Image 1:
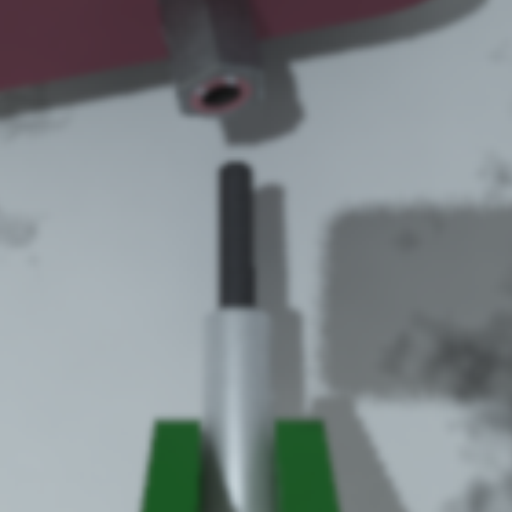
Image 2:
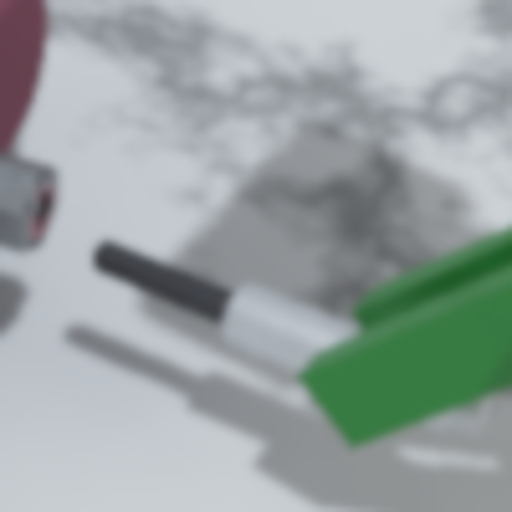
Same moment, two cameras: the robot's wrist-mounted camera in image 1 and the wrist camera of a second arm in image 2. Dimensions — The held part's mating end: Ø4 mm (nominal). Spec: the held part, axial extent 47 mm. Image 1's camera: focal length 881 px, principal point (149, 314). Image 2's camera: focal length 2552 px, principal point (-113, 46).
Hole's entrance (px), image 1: (221, 95)
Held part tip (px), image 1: (235, 166)
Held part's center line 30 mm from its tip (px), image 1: (238, 431)
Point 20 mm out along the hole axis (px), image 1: (257, 261)
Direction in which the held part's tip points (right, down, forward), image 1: [0.02, -0.95, 0.31]
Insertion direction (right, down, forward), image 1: [-0.16, -0.93, 0.33]
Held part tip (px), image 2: (97, 253)
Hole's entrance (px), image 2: (43, 210)
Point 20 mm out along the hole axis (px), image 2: (212, 255)
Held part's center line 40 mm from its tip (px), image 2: (422, 392)
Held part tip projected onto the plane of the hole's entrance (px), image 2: (44, 238)
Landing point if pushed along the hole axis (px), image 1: (224, 116)
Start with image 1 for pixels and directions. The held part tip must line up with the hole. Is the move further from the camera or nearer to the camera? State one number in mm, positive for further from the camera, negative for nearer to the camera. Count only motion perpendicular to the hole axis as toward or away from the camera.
-4
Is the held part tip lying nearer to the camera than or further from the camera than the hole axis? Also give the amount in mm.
Further, 4 mm
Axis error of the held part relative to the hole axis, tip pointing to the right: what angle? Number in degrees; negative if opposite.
10
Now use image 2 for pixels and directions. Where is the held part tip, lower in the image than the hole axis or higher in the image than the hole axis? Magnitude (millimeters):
Lower, 3 mm
